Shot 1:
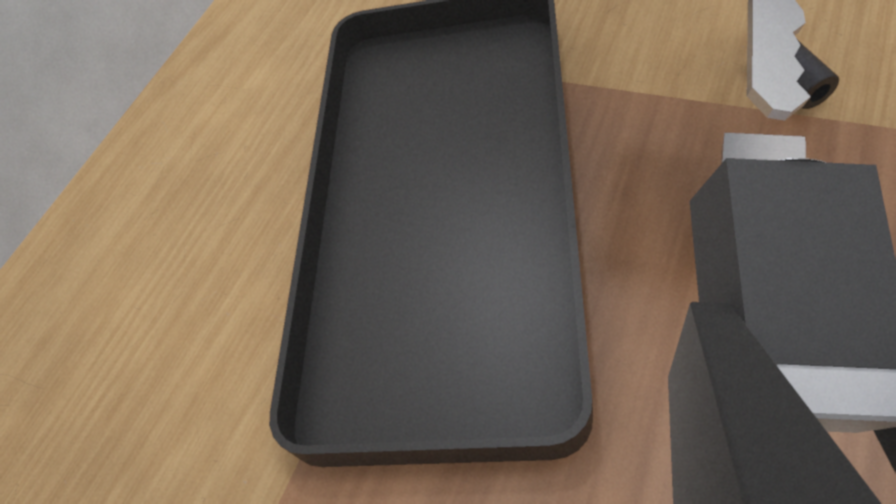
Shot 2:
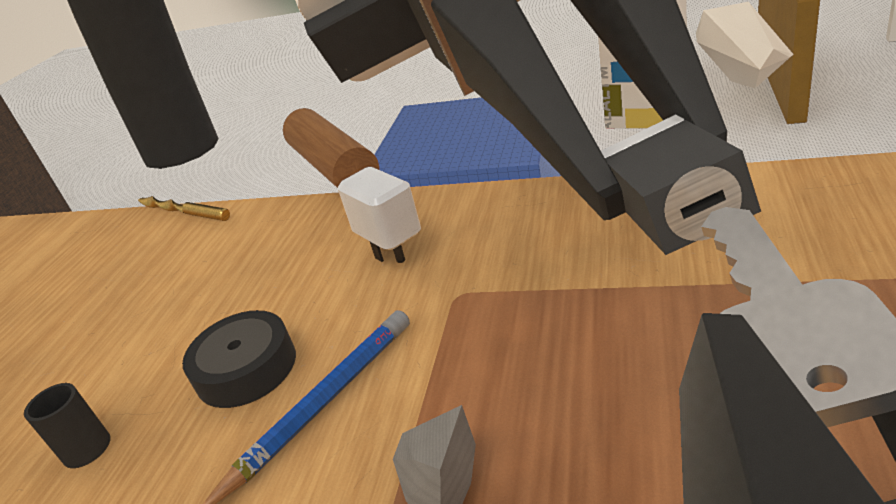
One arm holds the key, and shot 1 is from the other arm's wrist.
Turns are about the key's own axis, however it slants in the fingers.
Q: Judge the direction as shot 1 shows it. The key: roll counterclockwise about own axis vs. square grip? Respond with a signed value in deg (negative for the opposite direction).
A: -27

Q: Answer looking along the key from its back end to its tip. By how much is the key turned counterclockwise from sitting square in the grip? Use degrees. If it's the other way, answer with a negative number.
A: 27

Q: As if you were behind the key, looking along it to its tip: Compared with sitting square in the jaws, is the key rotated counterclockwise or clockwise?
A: counterclockwise
